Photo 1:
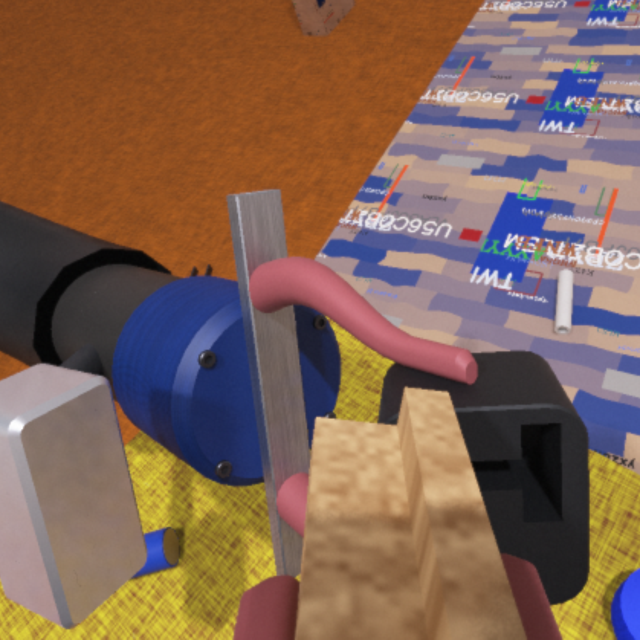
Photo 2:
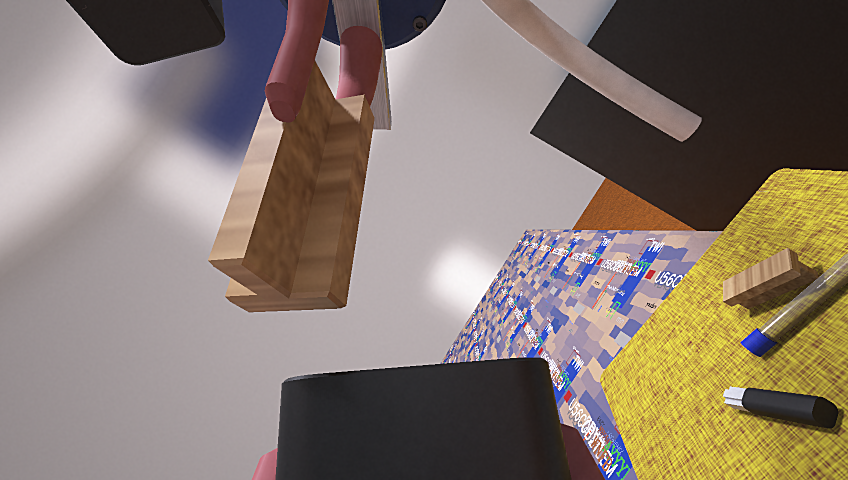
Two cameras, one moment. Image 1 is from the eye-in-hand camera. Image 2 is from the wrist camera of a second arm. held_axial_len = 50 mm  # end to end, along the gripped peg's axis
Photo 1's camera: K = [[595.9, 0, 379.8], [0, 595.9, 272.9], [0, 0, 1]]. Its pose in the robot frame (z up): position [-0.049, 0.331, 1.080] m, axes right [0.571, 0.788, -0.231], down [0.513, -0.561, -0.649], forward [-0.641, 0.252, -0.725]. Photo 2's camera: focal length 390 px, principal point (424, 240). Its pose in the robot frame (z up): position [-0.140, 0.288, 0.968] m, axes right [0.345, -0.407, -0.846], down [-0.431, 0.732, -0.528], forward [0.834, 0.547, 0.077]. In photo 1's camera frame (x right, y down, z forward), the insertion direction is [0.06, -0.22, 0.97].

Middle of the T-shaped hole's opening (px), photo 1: (506, 475)
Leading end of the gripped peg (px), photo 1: (375, 436)
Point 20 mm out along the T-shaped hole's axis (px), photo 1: (525, 543)
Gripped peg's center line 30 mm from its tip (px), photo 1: (387, 584)
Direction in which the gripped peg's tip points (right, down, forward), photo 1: [-0.06, -0.33, 0.94]
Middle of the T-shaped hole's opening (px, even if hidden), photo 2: (379, 381)
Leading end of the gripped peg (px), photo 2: (264, 290)
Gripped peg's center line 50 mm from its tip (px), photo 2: (318, 90)
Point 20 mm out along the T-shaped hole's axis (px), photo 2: (376, 289)
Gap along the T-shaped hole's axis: 14.1 mm
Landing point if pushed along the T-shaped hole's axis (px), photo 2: (256, 379)
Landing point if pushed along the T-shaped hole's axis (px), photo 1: (380, 400)
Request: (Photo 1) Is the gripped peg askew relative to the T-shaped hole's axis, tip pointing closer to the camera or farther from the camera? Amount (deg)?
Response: Closer, 7 degrees
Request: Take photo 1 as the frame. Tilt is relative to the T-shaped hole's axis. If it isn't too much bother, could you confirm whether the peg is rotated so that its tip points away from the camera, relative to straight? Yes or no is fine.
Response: No
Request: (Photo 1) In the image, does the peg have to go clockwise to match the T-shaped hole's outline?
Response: No.
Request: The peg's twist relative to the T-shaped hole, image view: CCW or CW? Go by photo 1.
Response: CW
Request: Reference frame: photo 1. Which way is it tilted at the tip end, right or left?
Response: left
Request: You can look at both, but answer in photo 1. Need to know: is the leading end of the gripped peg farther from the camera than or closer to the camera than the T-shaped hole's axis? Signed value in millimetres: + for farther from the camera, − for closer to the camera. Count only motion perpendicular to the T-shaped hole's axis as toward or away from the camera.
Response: -17.2
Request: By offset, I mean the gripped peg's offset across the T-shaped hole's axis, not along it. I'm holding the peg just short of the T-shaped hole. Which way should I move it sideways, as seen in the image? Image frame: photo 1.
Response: Right.
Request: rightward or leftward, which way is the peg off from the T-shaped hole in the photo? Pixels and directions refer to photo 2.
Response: leftward
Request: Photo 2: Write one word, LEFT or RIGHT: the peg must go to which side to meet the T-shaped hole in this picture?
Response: RIGHT
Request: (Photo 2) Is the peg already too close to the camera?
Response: Yes
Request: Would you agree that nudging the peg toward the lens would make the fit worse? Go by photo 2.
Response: Yes
